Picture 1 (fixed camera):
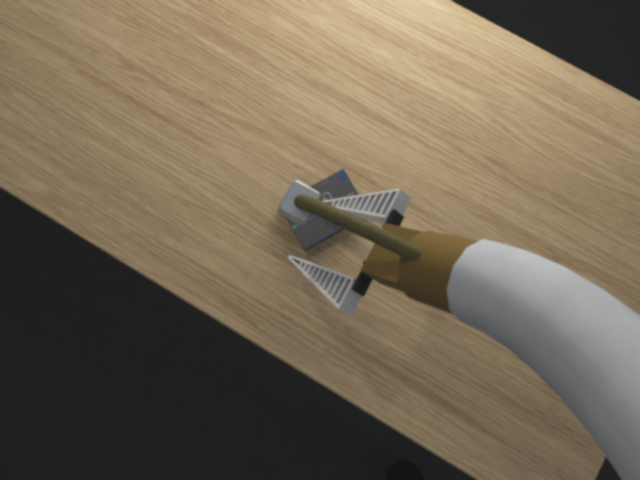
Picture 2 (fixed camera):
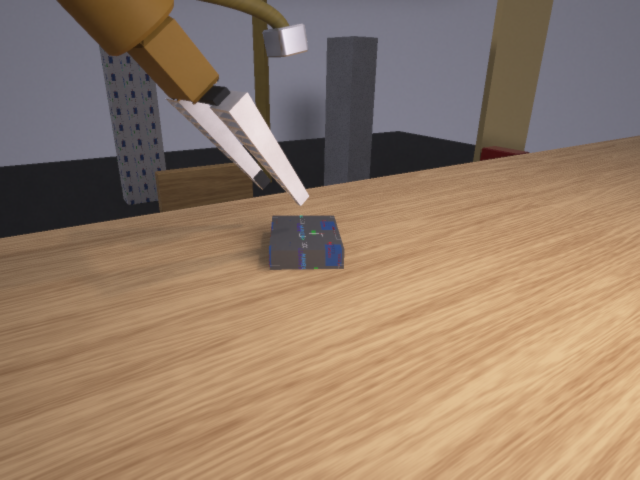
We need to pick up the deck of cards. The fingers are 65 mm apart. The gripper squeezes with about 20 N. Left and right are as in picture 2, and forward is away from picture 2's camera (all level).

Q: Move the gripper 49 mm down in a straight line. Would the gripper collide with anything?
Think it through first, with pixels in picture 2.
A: Path of the gripper's tip: (283, 192) to (284, 236)
Height above the table: 48 mm to -1 mm
After 25 mm, a finger hits the deck of cards at (298, 229).
Answer: Yes
